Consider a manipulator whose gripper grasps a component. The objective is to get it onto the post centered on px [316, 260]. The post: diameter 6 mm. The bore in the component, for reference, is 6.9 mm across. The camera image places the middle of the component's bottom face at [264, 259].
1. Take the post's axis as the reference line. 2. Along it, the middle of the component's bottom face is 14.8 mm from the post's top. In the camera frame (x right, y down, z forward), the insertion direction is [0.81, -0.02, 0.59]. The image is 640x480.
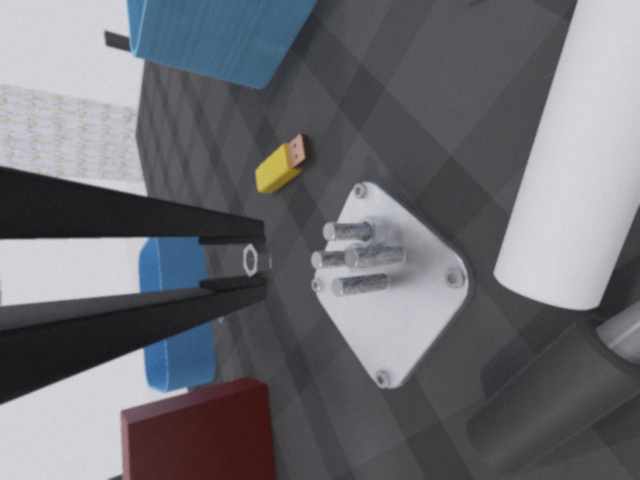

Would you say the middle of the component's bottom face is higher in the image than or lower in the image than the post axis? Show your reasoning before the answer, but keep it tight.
Leading end at [264, 259], post at [316, 260]
Gap along the axis ≈ 14.8 mm
Pushed straight on, it lands at [302, 257]
Its miss has a component of 4.0 px up in the image
Scale that way ≈ 2.91 px/mm
Offset = 4.0 / 2.91 = 1.4 mm
Final answer: higher
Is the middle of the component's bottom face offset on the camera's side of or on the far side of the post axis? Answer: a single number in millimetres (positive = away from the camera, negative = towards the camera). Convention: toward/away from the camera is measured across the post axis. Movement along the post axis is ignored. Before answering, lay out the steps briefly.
Leading end at [264, 259], post at [316, 260]
Gap along the axis ≈ 14.8 mm
Pushed straight on, it lands at [302, 257]
Its miss has a component of 13.6 px away from the camera
Scale that way ≈ 1.63 px/mm
Offset = 13.6 / 1.63 = 8.3 mm
Final answer: 8.3
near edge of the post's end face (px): [321, 260]
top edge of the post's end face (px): [315, 251]
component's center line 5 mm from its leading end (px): [250, 260]
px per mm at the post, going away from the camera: 1.7
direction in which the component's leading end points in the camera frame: [0.81, -0.02, 0.59]
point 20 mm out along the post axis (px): [261, 263]
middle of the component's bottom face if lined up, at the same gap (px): [277, 262]
